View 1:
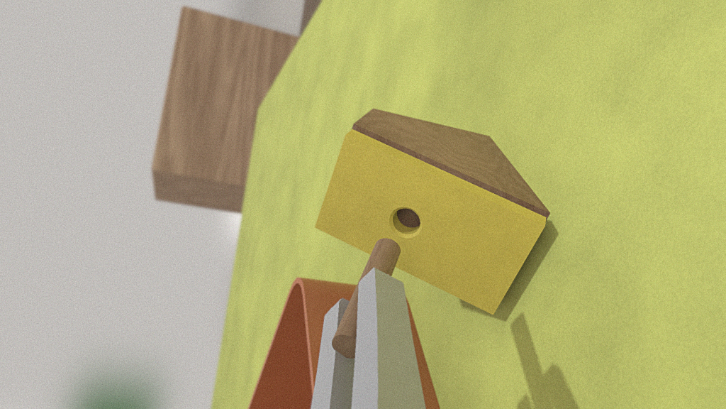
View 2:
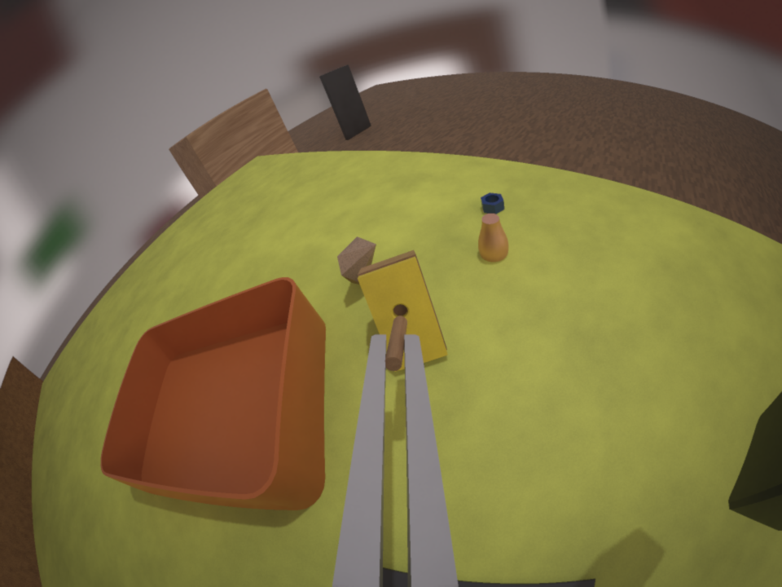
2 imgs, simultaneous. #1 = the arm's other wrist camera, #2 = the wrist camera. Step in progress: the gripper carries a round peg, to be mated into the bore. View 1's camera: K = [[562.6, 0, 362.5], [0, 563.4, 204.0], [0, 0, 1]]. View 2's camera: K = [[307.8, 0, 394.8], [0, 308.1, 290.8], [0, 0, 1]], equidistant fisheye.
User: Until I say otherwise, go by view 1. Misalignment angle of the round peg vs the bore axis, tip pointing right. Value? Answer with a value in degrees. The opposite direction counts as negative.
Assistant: -2
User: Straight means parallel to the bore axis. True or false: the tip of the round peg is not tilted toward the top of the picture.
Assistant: False
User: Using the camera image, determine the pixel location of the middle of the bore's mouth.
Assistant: [405, 222]
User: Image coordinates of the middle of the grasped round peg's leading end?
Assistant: [387, 248]
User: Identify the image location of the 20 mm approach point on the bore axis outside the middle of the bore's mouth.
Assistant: [385, 255]
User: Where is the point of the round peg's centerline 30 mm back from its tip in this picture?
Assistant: [354, 329]
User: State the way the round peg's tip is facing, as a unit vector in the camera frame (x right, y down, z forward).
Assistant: [0.28, -0.53, 0.80]
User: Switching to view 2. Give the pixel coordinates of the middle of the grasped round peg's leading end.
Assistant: [400, 322]
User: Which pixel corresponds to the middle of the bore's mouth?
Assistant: [400, 311]
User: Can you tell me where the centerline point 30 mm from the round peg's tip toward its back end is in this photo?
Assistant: [394, 356]
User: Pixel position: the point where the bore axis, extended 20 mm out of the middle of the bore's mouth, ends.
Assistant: [401, 325]
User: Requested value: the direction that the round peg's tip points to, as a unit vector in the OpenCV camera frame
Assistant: [0.10, -0.38, 0.92]
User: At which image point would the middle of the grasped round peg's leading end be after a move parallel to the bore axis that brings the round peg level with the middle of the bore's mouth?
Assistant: [399, 311]
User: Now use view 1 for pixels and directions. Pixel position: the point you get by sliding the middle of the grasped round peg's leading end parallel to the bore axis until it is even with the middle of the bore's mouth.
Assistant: [404, 222]
